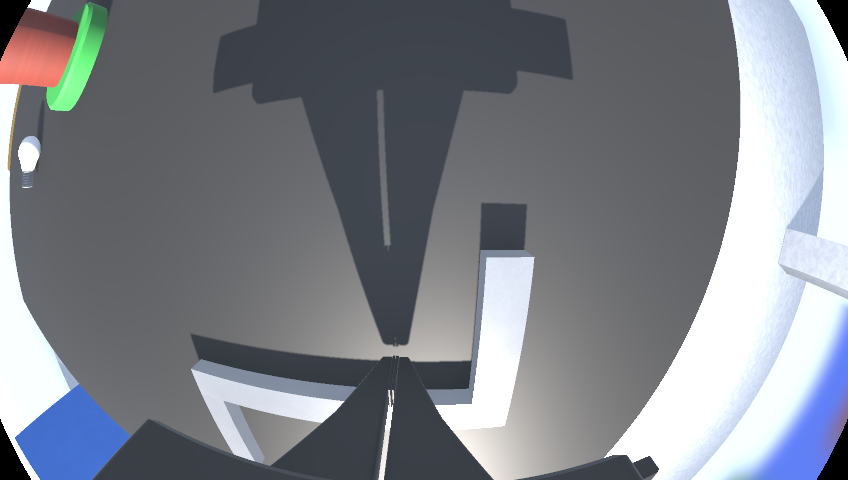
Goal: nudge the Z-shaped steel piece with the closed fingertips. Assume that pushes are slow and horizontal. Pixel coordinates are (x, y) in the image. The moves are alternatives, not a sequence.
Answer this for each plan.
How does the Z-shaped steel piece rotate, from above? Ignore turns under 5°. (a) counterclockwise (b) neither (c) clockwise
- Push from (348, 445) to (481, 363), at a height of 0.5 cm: a
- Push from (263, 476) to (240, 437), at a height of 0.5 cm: c
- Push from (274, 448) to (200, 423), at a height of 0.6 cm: c
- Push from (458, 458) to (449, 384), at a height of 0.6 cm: a
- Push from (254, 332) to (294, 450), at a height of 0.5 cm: a
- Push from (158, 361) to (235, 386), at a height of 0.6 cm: b
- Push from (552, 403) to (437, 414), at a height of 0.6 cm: b
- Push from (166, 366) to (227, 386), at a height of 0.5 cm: b
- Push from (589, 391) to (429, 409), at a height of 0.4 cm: b
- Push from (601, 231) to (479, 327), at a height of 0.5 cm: b
